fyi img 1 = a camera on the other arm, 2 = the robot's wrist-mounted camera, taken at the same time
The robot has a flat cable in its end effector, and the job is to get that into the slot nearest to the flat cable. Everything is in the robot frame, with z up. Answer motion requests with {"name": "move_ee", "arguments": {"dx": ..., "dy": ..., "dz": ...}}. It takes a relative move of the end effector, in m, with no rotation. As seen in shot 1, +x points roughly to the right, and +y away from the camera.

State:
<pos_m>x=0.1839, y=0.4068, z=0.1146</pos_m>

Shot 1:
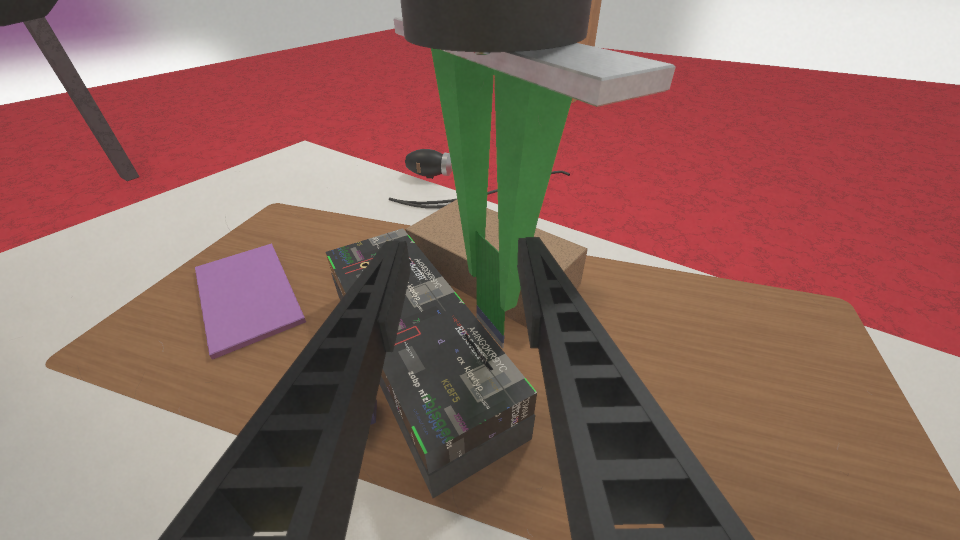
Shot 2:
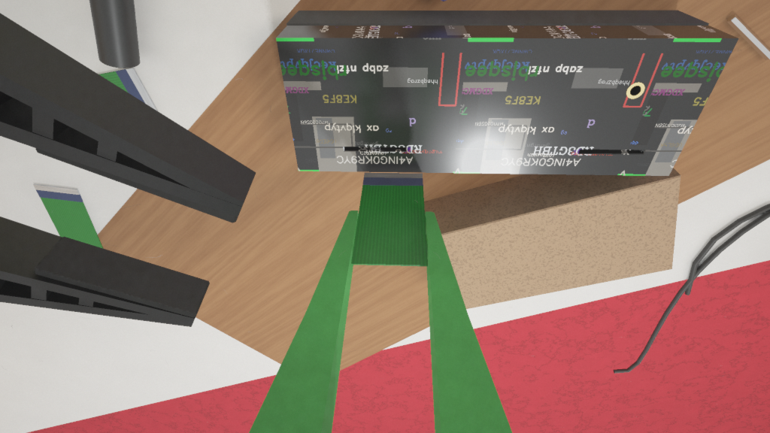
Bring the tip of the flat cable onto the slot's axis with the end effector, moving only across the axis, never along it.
{"name": "move_ee", "arguments": {"dx": -0.0069, "dy": -0.0135, "dz": 0.0000}}
